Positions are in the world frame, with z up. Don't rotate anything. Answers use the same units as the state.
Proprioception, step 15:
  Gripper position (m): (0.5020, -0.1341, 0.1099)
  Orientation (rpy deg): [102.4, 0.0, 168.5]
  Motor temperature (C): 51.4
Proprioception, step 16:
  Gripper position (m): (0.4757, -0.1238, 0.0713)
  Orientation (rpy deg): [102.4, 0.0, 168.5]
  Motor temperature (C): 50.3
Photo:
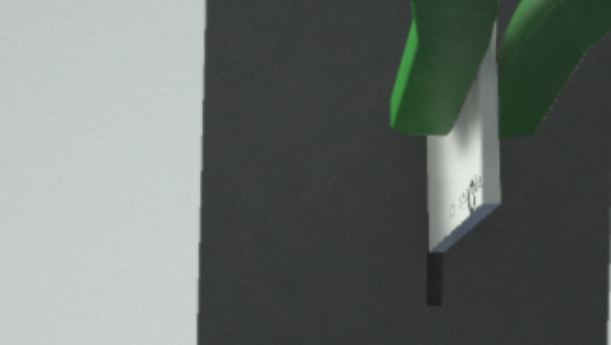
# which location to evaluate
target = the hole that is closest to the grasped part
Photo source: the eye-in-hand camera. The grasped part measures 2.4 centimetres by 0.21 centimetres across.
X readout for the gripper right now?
0.4757
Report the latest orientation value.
[102.4, 0.0, 168.5]
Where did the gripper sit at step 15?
(0.5020, -0.1341, 0.1099)
